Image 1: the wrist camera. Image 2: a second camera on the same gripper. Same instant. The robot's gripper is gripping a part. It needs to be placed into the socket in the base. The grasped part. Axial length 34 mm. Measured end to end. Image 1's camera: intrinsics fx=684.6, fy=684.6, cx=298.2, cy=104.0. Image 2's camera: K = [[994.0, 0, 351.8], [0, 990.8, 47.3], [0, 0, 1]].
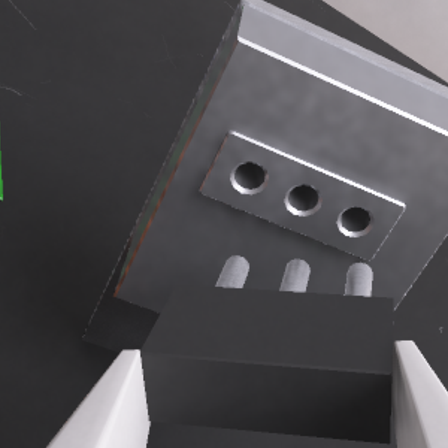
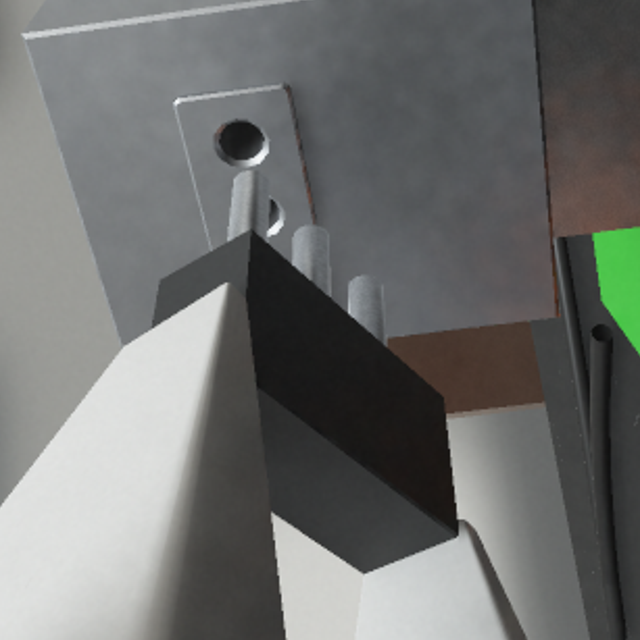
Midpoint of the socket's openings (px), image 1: [303, 200]
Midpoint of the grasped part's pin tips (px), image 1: [298, 269]
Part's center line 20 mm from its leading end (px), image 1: [280, 336]
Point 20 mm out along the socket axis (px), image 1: [305, 262]
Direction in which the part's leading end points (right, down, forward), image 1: [0.15, -0.33, 0.93]
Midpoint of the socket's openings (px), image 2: [257, 216]
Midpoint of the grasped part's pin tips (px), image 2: [311, 237]
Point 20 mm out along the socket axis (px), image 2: [245, 308]
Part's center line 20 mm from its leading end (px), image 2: [309, 366]
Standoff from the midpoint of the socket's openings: 10.9 mm
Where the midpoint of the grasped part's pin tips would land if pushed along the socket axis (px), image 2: [313, 191]
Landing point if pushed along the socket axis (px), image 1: [297, 236]

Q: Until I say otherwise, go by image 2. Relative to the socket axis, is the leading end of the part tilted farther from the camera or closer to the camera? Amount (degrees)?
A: 10.3° closer

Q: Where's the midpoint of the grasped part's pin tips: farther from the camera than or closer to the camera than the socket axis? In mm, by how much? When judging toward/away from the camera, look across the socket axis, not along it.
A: 4.8 mm closer

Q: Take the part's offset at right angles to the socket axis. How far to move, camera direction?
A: 4.8 mm away from the camera.

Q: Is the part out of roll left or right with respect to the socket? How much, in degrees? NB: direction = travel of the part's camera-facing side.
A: 28.1° left

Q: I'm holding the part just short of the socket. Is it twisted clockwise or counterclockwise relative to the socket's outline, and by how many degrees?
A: Counterclockwise, 28.1 degrees.

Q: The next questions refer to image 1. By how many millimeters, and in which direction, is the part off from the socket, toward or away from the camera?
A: 8.8 mm away from the camera

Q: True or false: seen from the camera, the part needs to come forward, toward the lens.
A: True
